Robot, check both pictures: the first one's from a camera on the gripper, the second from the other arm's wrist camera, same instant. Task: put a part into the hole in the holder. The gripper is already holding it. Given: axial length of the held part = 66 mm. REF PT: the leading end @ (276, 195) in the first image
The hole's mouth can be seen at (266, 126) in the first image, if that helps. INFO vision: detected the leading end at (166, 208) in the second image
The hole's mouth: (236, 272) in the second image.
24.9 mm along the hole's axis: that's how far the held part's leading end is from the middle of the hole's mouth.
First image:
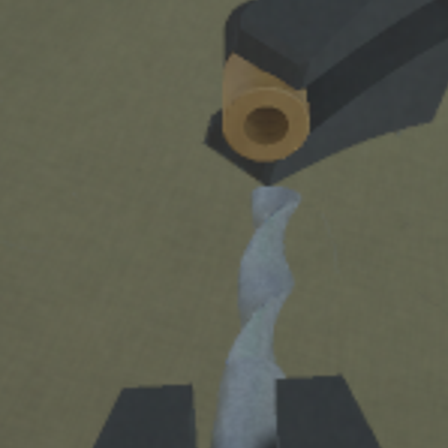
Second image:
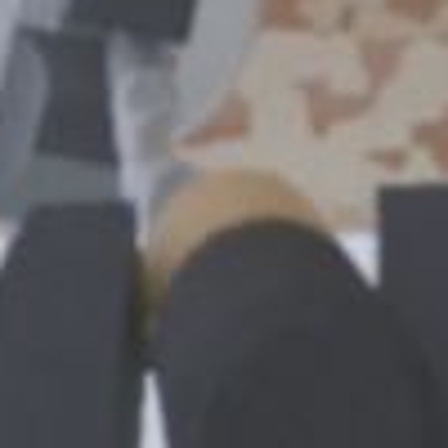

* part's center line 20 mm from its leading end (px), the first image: (265, 284)
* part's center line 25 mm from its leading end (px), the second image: (152, 132)
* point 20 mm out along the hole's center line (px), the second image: (211, 216)
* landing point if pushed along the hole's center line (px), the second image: (187, 276)
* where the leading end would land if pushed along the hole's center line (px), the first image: (271, 108)
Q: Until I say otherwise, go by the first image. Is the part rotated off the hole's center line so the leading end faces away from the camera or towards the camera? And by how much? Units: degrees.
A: 2° away
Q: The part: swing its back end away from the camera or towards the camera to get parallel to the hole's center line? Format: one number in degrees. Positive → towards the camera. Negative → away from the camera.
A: -2
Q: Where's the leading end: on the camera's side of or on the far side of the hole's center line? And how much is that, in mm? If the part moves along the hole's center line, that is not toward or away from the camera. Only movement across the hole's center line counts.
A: 3.6 mm to the camera's side
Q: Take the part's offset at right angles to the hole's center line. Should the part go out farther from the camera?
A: Yes
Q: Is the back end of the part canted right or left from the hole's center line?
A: left
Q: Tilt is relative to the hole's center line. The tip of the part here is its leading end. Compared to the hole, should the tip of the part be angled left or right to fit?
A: Left.
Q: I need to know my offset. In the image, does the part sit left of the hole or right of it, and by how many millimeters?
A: Right of it, 1.1 mm
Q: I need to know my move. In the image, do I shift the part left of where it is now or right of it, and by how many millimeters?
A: Left of it, 1.1 mm
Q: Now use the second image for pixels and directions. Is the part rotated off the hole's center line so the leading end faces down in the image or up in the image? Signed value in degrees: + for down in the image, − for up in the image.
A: 7
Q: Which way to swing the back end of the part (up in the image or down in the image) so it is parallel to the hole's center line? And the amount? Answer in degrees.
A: 7° down
